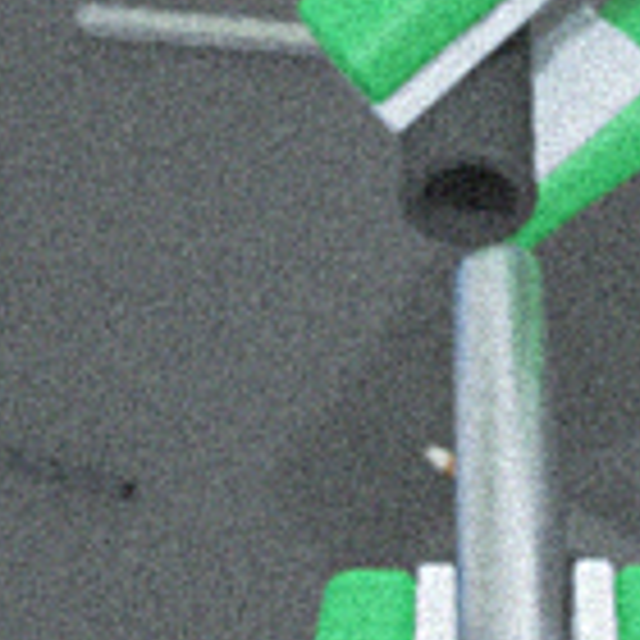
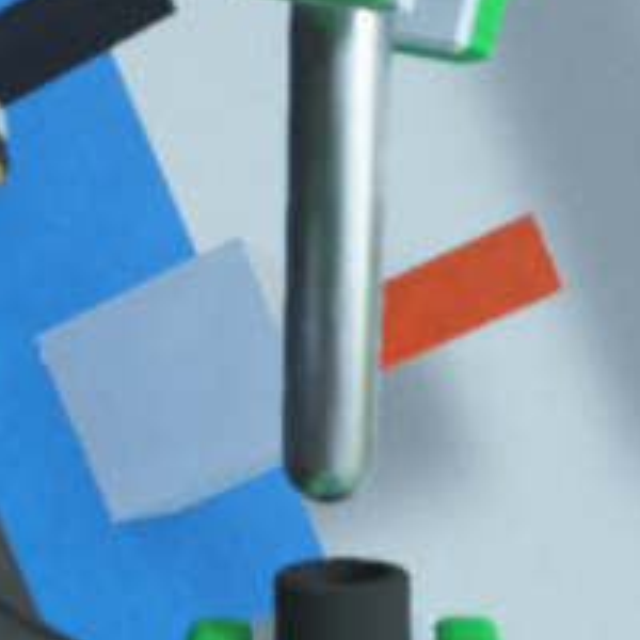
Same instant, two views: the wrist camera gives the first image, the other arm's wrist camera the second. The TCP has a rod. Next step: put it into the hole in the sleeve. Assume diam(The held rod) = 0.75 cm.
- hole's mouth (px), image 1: (468, 201)
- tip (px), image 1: (498, 258)
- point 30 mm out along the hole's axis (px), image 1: (471, 508)
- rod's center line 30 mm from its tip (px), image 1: (511, 572)
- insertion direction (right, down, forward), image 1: [-0.04, -0.83, 0.55]
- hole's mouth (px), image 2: (342, 571)
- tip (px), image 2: (327, 502)
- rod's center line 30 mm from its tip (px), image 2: (338, 103)
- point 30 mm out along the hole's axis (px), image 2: (339, 196)
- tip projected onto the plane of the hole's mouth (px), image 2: (328, 577)
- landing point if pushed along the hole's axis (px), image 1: (497, 201)

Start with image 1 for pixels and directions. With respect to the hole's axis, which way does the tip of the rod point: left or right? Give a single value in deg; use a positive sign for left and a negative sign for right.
0.7

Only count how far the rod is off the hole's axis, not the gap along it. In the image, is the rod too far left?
No

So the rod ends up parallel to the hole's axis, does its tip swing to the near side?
yes

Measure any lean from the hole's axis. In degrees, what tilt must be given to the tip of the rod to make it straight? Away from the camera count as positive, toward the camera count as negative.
-2.9°
